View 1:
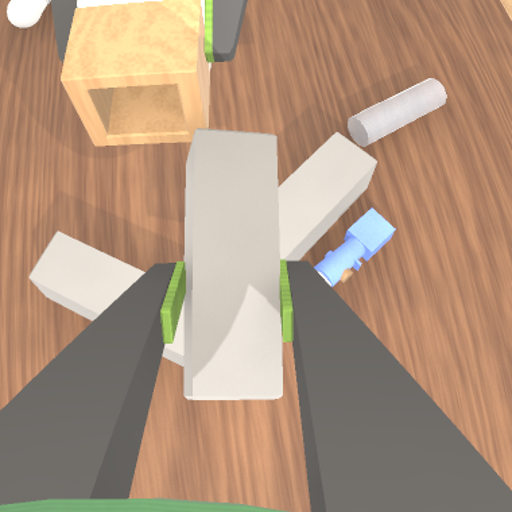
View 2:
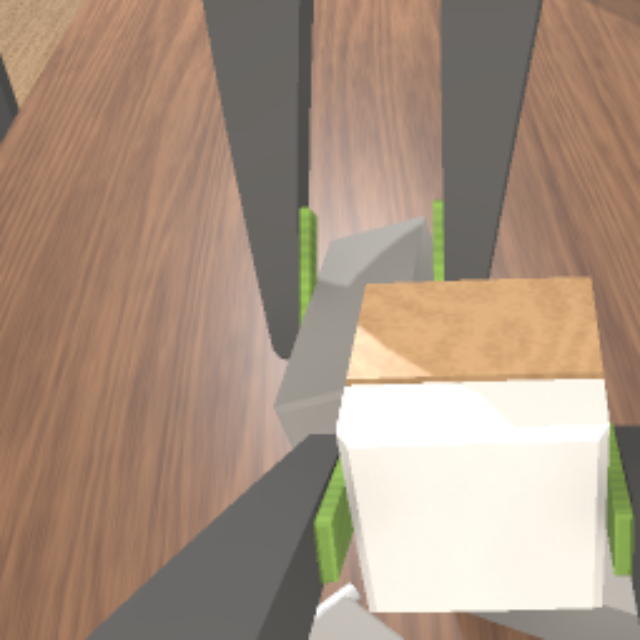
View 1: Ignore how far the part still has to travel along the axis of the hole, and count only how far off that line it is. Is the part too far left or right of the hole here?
right

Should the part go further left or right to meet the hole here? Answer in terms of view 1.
left

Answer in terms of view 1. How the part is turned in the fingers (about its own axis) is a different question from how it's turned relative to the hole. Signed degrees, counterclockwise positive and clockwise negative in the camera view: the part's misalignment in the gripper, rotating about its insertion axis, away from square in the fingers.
-13°

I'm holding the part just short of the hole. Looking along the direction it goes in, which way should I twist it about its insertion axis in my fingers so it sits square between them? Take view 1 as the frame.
Counterclockwise

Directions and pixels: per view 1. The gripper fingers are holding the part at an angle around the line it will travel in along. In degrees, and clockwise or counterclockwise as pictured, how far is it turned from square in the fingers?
13 degrees, clockwise

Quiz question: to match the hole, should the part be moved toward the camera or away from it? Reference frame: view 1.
Toward it

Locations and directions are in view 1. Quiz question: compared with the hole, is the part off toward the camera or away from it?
Away from it

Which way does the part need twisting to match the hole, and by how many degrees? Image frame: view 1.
Counterclockwise, 13°

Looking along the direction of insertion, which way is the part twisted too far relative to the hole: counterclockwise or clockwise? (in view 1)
clockwise

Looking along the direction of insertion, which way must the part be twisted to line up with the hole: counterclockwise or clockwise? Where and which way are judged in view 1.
counterclockwise

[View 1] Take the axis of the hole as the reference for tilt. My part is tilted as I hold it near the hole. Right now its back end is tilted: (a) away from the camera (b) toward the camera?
a

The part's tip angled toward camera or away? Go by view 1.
toward

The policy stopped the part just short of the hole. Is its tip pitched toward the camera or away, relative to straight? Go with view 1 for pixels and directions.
Its tip is pitched toward the camera.
